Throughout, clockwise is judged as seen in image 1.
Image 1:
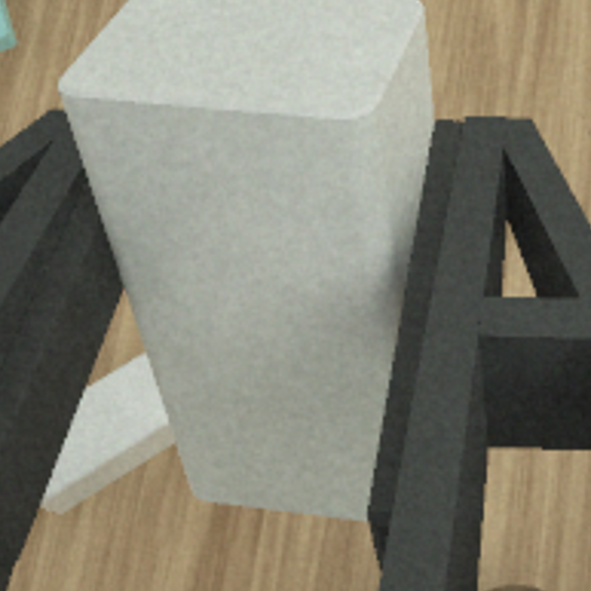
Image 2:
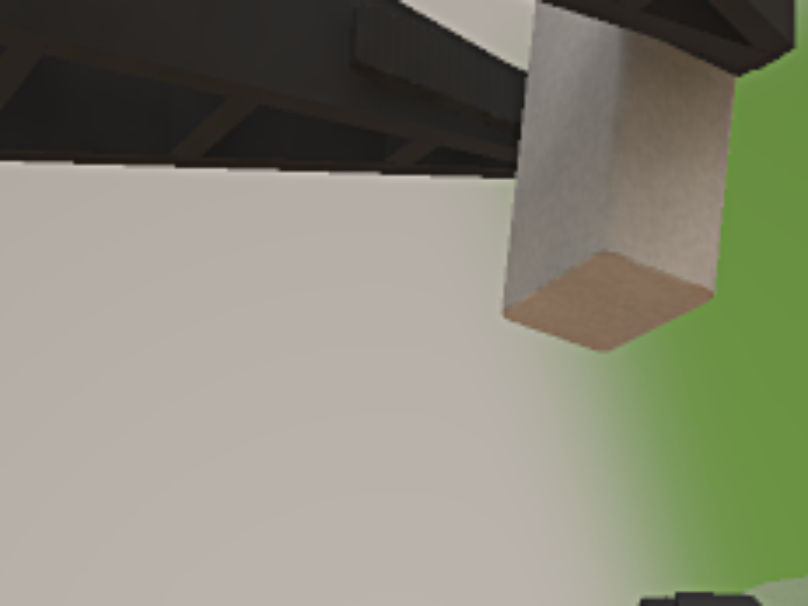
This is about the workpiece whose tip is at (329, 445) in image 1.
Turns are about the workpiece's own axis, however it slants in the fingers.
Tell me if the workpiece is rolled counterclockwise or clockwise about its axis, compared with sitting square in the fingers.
Clockwise
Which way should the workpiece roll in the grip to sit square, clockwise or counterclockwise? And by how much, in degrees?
Counterclockwise, 7°
